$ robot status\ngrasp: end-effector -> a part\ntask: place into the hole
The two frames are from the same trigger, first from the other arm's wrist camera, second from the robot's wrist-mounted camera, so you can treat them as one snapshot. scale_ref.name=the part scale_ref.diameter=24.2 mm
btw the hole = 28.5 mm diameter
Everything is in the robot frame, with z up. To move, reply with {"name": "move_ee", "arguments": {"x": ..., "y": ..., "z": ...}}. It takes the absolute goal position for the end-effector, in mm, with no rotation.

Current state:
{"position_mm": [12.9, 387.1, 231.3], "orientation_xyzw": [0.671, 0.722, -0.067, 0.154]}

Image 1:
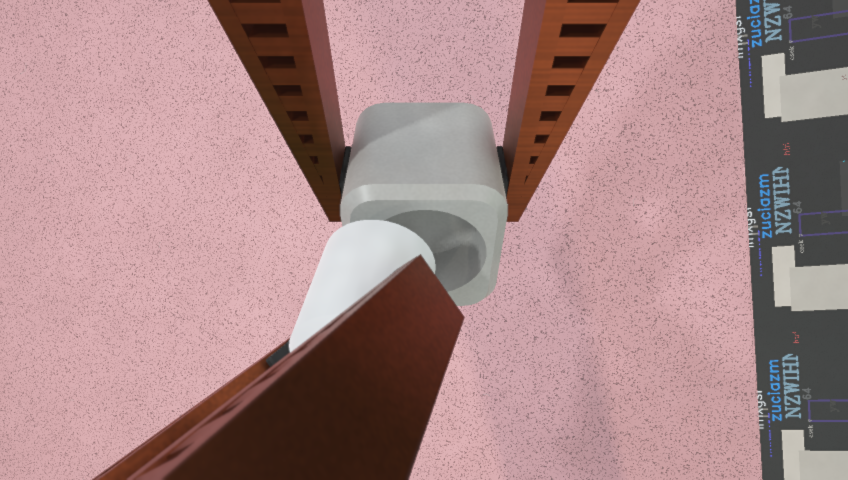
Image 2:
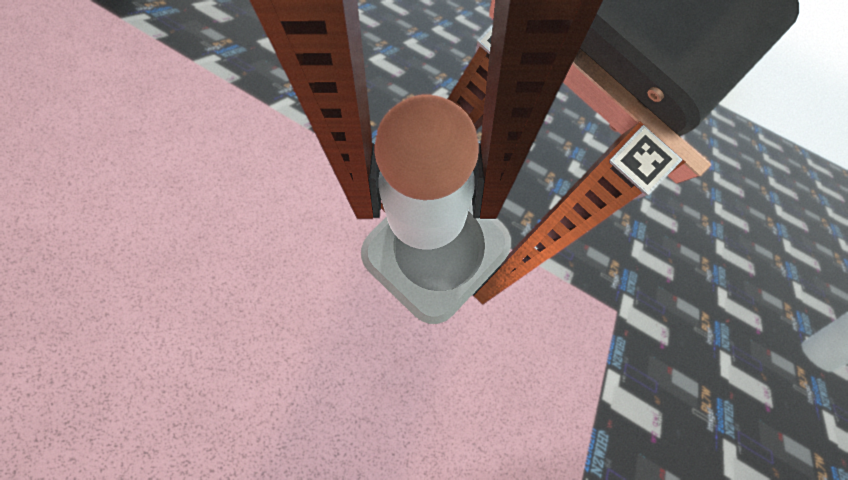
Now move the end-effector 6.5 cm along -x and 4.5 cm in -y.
{"name": "move_ee", "arguments": {"x": -52.1, "y": 342.1, "z": 231.3}}
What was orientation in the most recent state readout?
[0.671, 0.722, -0.067, 0.154]
